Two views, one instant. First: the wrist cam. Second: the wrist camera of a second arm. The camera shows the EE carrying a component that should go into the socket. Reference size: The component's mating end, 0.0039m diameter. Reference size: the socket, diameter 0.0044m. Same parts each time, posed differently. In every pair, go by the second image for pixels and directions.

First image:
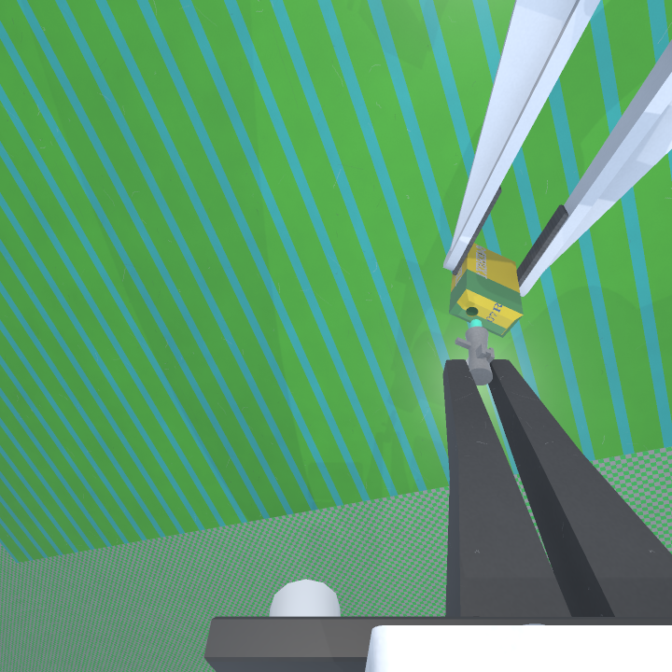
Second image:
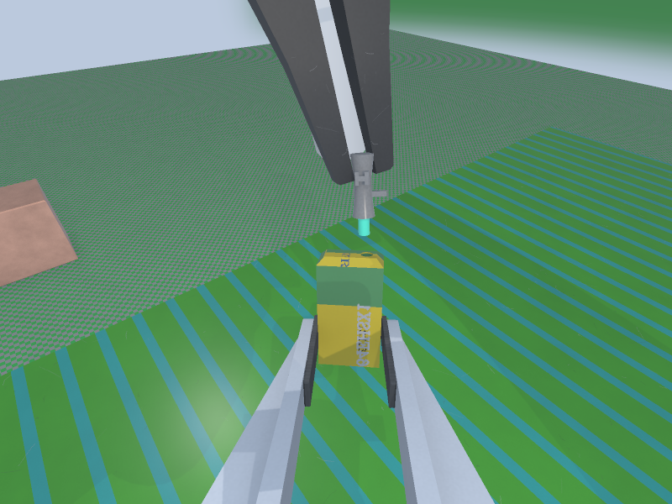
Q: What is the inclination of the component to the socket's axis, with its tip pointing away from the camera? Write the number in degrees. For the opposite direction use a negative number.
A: 0
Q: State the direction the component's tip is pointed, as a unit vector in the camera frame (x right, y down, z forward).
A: [0.05, 0.93, 0.36]
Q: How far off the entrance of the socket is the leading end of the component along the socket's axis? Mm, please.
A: 7.6 mm

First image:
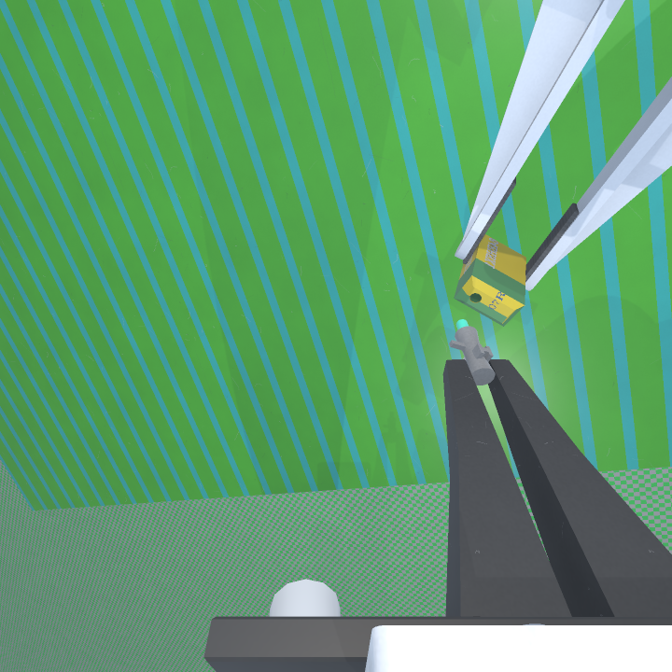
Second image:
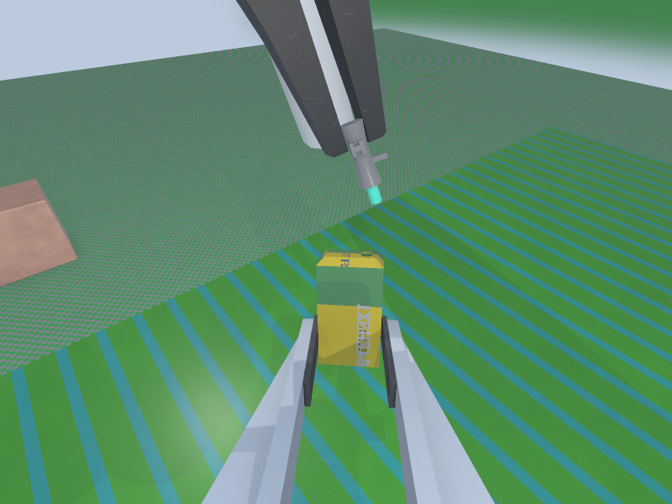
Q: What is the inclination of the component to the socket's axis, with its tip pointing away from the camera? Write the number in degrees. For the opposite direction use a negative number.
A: 7
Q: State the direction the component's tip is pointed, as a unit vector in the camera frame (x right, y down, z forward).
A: [0.34, 0.84, 0.43]
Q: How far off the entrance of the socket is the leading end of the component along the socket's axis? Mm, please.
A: 18.4 mm
